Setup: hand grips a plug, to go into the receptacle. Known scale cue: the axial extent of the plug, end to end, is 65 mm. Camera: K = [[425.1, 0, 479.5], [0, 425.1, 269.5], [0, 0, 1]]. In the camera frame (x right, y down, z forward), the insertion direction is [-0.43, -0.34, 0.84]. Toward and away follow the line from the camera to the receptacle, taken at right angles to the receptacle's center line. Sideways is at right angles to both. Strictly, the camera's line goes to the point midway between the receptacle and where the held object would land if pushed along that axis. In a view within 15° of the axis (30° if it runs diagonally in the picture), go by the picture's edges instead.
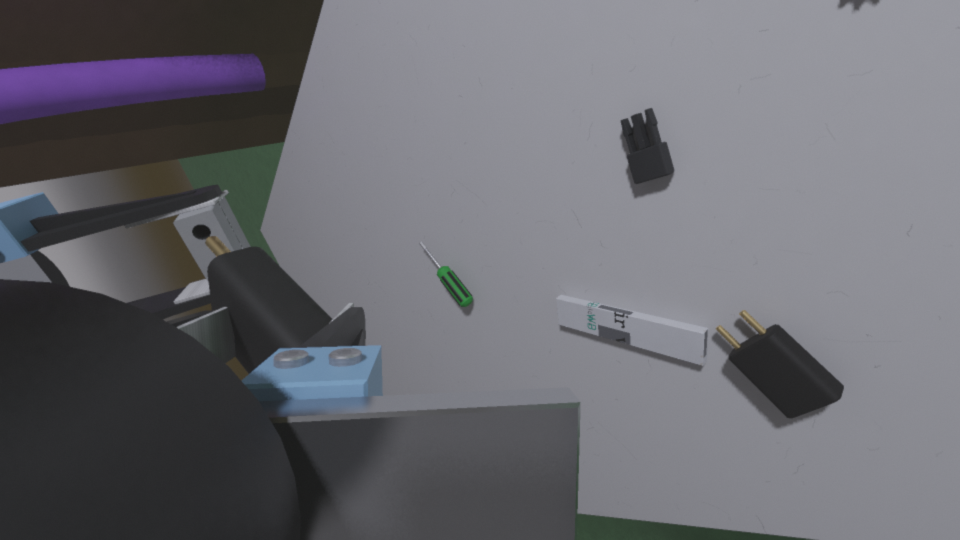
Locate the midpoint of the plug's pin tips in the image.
(213, 262)

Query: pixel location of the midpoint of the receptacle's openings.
(214, 255)

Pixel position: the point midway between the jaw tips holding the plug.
(293, 329)

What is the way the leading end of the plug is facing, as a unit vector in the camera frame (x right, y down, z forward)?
[-0.73, -0.54, 0.42]

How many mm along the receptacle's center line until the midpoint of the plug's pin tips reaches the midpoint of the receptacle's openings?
7 mm

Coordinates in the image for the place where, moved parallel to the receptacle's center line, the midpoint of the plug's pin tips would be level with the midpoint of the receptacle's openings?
(215, 256)

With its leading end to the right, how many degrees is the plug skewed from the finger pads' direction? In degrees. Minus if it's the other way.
-42

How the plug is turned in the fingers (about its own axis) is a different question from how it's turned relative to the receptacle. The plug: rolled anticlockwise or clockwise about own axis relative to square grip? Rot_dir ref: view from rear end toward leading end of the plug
clockwise

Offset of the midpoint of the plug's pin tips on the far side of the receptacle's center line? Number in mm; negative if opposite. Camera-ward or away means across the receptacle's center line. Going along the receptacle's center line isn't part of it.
0

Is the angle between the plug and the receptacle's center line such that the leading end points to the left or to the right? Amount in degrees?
left, 31°

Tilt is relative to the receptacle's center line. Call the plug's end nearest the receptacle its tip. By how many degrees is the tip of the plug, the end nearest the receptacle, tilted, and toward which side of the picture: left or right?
31° to the left

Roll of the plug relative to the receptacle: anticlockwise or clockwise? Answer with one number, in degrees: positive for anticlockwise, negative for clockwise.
-18

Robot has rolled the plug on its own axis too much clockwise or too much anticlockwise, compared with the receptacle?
clockwise

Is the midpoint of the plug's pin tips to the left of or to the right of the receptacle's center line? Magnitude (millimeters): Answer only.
0 mm

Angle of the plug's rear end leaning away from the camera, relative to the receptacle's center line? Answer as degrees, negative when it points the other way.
9

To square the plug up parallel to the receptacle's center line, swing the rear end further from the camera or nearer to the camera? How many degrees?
nearer, 9°

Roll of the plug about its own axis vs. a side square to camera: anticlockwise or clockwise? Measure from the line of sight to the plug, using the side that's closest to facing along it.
clockwise

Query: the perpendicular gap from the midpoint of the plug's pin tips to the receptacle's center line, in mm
1 mm
